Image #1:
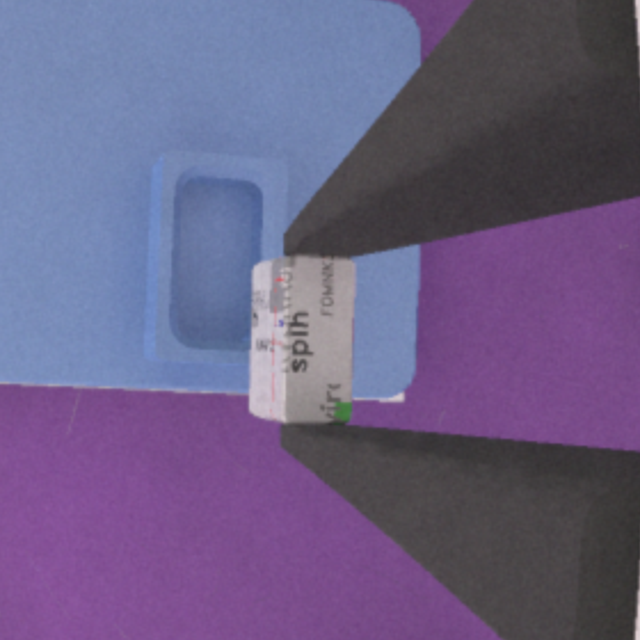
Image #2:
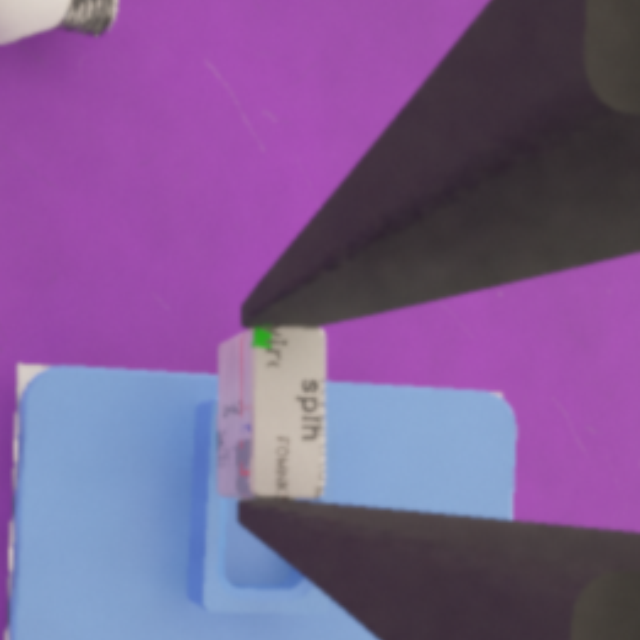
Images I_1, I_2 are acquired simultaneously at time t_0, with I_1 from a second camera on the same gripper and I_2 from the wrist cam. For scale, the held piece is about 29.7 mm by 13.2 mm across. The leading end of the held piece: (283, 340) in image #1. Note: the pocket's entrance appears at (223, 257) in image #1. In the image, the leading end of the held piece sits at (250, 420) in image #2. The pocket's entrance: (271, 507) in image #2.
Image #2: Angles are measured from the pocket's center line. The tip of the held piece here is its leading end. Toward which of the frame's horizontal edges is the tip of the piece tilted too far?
Toward the bottom edge

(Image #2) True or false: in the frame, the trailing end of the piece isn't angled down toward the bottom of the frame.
True

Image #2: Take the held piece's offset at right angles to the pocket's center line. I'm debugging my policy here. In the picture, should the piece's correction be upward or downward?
Downward

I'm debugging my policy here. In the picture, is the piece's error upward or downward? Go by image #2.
Upward

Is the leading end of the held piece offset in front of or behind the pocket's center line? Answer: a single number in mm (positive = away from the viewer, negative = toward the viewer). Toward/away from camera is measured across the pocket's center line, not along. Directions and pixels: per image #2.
-9.2

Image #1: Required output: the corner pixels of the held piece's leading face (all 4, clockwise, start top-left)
(255, 264), (314, 267), (310, 414), (250, 413)

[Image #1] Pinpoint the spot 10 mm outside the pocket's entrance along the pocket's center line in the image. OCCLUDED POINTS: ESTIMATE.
(235, 252)

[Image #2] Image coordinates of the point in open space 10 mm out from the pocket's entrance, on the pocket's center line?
(288, 509)

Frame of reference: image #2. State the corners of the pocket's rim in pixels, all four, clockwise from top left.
(233, 421), (315, 426), (307, 591), (226, 589)

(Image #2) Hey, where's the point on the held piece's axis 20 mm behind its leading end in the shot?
(286, 412)

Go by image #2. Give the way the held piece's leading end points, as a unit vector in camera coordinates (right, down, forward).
[-0.17, 0.03, 0.99]

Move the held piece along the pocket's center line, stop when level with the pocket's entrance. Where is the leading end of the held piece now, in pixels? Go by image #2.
(230, 422)

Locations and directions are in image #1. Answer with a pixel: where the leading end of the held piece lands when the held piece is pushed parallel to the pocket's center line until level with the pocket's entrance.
(264, 342)

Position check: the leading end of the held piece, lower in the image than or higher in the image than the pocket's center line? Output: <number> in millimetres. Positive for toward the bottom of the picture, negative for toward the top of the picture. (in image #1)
18.9

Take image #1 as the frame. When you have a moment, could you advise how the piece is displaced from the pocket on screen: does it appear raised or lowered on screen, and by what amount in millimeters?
Lowered, 18.9 mm
